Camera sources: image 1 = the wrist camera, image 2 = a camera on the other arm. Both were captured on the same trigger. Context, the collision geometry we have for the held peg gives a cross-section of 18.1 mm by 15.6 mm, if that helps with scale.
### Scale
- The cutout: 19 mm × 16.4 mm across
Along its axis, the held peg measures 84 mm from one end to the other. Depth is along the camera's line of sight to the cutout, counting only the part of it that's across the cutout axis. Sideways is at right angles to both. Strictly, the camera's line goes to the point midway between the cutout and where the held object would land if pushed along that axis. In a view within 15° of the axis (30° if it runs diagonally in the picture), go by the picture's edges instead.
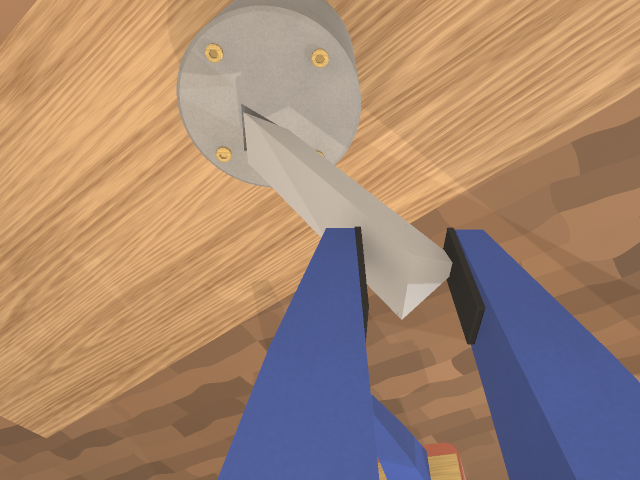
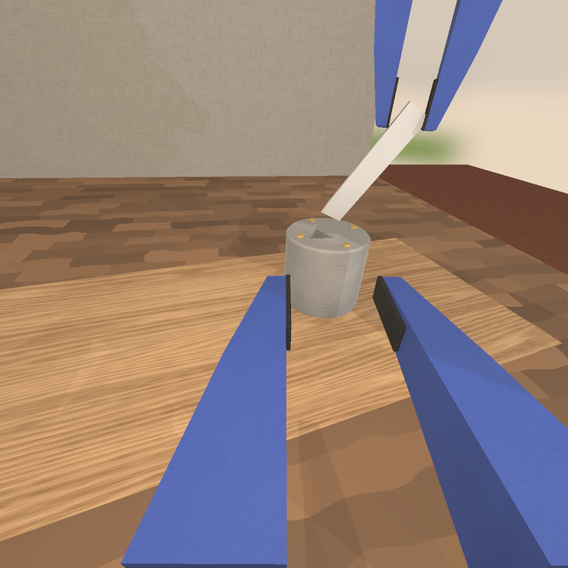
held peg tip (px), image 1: (260, 135)
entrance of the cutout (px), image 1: (257, 128)
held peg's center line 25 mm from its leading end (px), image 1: (295, 165)
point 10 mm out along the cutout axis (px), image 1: (253, 139)
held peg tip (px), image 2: (328, 212)
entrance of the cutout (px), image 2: (320, 235)
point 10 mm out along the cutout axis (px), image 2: (321, 223)
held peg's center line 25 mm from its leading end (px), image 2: (350, 186)
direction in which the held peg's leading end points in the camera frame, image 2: [-0.53, 0.60, 0.60]
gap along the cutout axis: 17.4 mm
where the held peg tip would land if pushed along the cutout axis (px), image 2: (325, 233)
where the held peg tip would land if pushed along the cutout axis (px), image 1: (266, 116)

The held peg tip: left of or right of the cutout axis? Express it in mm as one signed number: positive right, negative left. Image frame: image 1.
1.6

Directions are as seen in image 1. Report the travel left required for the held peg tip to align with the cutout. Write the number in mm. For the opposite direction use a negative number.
1.6

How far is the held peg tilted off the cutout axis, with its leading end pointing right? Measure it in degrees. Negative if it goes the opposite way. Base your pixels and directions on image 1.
-29

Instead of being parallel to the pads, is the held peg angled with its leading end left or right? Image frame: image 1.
left

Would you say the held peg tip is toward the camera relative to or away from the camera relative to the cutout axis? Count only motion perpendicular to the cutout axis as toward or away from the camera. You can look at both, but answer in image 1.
toward

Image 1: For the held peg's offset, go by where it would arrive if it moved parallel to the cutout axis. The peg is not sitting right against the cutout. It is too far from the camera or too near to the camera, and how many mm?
Too near to the camera, by 5.9 mm.

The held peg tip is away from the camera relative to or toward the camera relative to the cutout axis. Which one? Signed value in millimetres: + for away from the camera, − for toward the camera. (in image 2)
4.3

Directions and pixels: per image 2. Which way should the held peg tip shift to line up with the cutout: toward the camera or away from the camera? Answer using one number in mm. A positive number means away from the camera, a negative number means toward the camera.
-4.3

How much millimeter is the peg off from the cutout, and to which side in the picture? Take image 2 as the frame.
4.3 mm to the right

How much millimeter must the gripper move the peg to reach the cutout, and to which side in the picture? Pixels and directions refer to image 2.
4.3 mm to the left
